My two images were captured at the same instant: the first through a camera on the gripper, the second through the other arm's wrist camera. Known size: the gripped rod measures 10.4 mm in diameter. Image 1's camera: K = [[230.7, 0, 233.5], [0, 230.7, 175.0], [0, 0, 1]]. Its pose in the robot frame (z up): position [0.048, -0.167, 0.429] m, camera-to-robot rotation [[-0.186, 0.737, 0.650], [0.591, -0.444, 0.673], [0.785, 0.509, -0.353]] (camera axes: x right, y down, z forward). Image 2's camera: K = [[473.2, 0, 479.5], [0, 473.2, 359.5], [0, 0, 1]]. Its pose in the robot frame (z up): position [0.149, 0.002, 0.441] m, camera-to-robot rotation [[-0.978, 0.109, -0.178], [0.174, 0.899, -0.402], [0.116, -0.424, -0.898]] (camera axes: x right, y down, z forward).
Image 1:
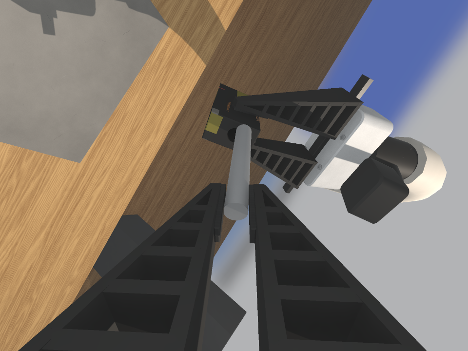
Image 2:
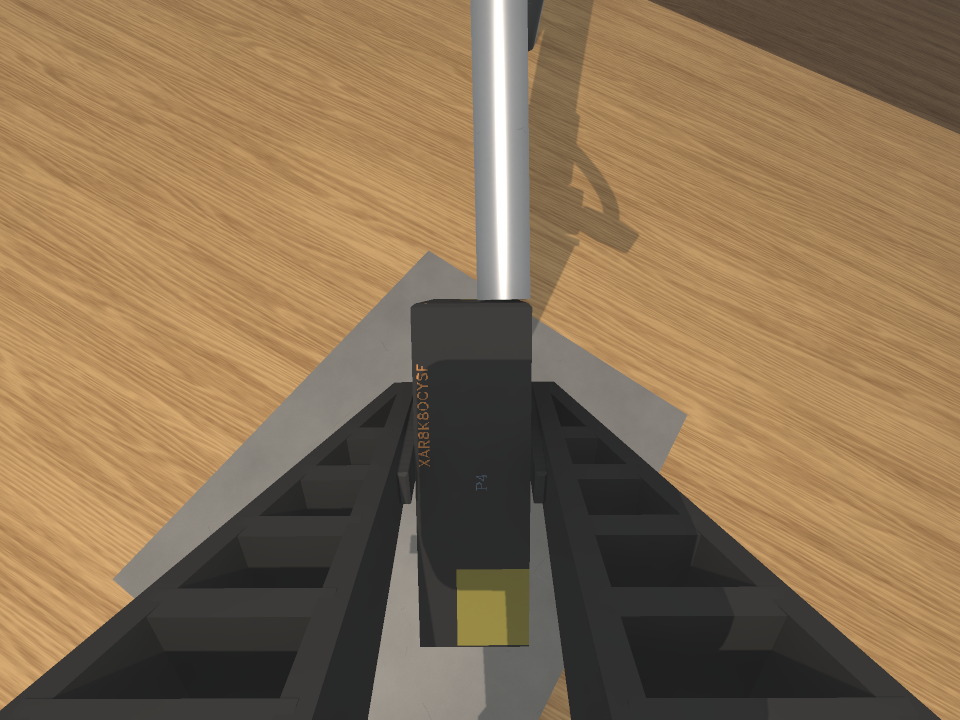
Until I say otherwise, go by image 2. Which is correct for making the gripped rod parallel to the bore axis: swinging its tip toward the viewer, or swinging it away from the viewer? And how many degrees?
2° away
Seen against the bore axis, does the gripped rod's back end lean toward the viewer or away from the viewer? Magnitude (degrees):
2° away
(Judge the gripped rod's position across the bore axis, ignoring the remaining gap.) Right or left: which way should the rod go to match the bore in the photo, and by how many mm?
Left, 5.3 mm
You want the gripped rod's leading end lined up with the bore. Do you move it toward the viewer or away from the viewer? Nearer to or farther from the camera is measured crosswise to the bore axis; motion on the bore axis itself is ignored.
Away
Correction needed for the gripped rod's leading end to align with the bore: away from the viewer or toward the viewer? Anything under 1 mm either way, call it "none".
Away
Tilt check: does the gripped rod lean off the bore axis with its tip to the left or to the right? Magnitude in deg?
1° right
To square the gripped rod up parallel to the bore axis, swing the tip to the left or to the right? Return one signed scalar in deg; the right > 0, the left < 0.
-1
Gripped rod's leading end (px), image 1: [243, 131]
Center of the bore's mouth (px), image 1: [234, 135]
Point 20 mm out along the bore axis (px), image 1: [233, 150]
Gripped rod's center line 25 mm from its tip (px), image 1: [241, 150]
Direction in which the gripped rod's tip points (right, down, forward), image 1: [0.08, -0.60, 0.80]
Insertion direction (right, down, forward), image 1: [0.04, -0.60, 0.80]
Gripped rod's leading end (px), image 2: [503, 299]
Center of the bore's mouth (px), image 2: [477, 300]
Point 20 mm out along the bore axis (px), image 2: [476, 199]
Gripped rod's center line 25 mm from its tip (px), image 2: [501, 166]
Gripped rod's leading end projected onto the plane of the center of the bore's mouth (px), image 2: [503, 301]
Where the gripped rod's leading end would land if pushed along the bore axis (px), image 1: [243, 131]
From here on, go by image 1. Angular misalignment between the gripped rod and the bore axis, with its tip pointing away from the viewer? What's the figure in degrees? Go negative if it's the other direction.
0
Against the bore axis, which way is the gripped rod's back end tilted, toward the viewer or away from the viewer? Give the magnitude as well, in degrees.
0°
